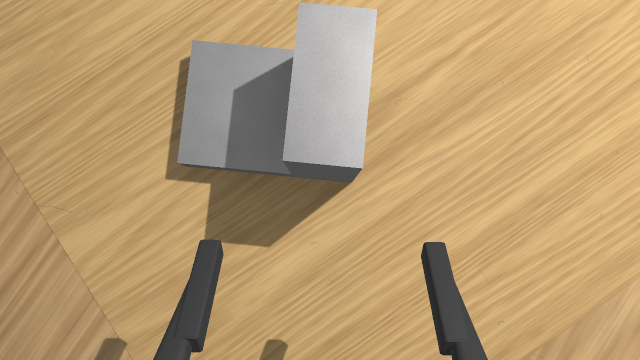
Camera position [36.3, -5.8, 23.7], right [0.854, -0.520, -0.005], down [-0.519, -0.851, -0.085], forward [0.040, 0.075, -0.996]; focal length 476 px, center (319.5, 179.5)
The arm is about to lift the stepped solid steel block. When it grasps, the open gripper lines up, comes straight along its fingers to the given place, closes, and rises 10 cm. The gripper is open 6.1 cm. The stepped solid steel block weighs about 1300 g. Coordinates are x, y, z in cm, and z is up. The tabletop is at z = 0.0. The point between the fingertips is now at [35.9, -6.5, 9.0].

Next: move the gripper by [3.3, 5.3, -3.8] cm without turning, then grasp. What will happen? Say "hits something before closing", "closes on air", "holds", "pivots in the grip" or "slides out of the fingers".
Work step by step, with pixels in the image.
Open fingertips: [246, 83] and [400, 84]
Their height above the table: 5.1 cm
Way in: clear.
The fingers overlap it by 2.2 cm from their tips.
Width at the pads: 3.0 cm
Once gripped, the pads press on it head-on.
Weight: about 1300 g
Center of mass: [301, 106]
The pads can hold that.
Answer: holds

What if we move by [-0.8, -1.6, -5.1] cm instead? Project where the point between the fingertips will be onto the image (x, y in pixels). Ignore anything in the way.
[325, 285]

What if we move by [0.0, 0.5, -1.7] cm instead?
[314, 232]

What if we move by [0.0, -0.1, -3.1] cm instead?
[323, 244]

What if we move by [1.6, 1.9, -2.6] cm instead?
[332, 175]
